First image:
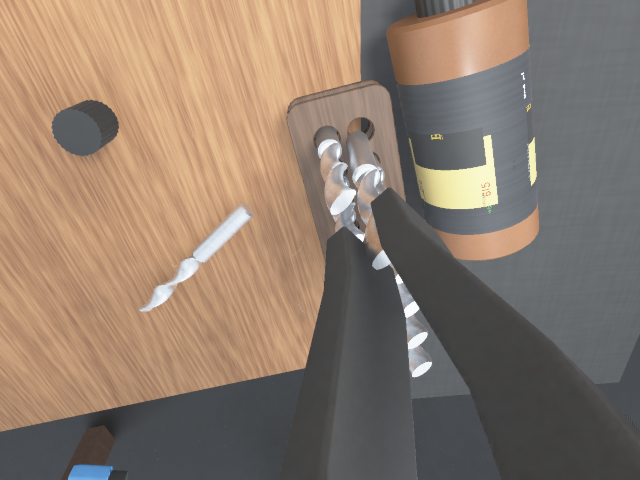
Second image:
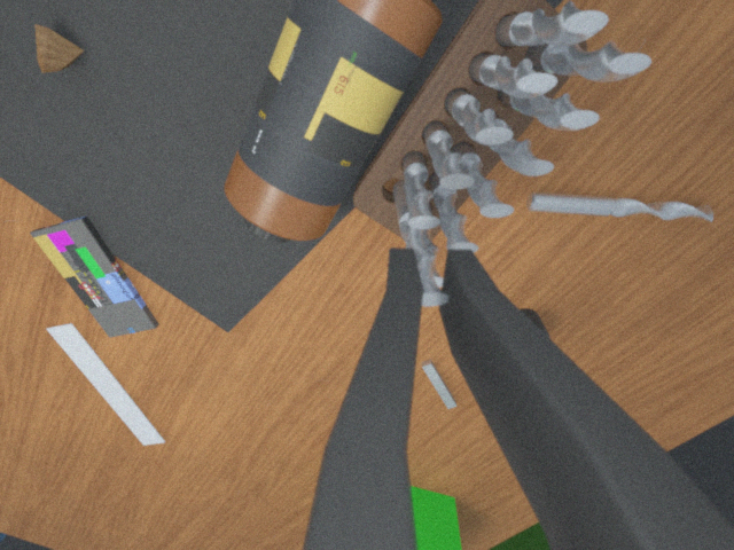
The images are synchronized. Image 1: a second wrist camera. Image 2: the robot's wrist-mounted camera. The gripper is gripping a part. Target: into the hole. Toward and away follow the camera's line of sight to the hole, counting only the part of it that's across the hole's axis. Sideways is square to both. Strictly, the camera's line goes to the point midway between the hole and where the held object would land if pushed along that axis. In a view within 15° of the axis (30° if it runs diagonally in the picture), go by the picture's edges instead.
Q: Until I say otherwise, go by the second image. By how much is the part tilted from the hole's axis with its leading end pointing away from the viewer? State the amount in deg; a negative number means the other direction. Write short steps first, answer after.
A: Leading end at [403, 189]
50 mm back along its center line: [413, 227]
If it were straight, that would be at [405, 226]
The difference has a component of 1.0 px away from the viewer
At about 2.17 px/mm, that's 1.0 / 2.17 = 0.5 mm
Its tail end leans asin(0.5 / 50) = 1° that way, so its leading end points toward the viewer
=> -1
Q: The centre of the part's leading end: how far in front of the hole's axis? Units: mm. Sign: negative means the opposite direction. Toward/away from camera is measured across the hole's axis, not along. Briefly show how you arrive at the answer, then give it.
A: The second image: leading end at [403, 189], hole at [394, 191]
The first image: leading end at [357, 141], hole at [360, 131]
Let g be the gap along the axis, d the offset away from the second image's camera, and s the offset to the right in the second image
s ≈ 4.8 mm
In the second image it looks -0.6 mm out along the axis: 0.31 g + 0.95 d - 0.03 s = -0.6
In the first image it looks 3.4 mm out along the axis: 0.29 g - 0.89 d + 0.34 s = 3.4
Solving: g = 2.3 mm, d = -1.2 mm
=> +1.2
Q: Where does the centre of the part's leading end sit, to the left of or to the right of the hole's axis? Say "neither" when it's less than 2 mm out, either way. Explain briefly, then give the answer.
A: Leading end at [403, 189], hole at [394, 191]
Gap along the axis ≈ 2.3 mm
Pushed straight in, it lands at [403, 188]
Its miss has a component of 8.9 px to the right
Scale that way ≈ 1.85 px/mm
Offset = 8.9 / 1.85 = 4.8 mm
=> Right
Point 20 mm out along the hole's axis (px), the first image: [366, 142]
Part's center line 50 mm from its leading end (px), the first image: [367, 180]
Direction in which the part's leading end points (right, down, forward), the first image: [-0.01, -0.52, 0.85]
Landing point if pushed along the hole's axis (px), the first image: [356, 140]
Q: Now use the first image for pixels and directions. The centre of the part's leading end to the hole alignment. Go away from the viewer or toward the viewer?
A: Toward
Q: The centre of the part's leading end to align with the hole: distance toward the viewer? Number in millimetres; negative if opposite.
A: +3.0
